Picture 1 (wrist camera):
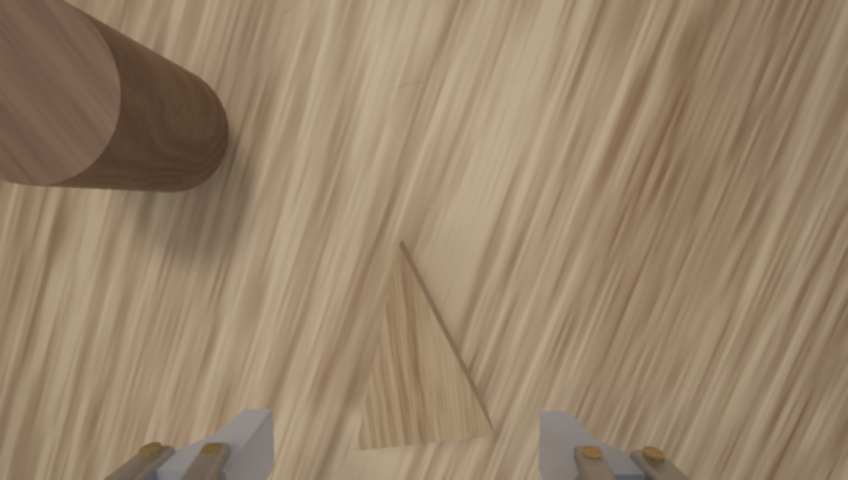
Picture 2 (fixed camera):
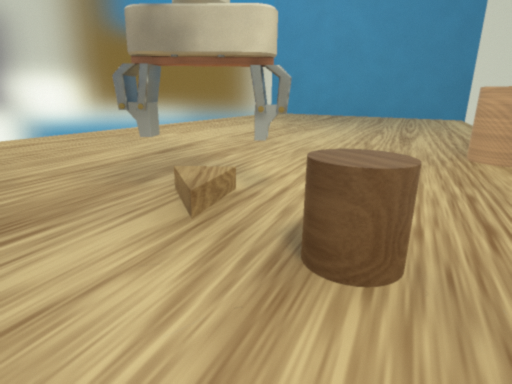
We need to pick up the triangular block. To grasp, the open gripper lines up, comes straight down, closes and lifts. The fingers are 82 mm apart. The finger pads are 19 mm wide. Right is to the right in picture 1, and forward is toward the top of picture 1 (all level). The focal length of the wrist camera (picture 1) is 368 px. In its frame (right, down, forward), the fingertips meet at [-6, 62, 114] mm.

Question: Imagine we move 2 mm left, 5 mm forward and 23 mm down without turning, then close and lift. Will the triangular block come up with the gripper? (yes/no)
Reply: no

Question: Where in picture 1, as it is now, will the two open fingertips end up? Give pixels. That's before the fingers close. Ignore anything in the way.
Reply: [292, 388] and [514, 389]

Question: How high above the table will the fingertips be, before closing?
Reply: 26 mm
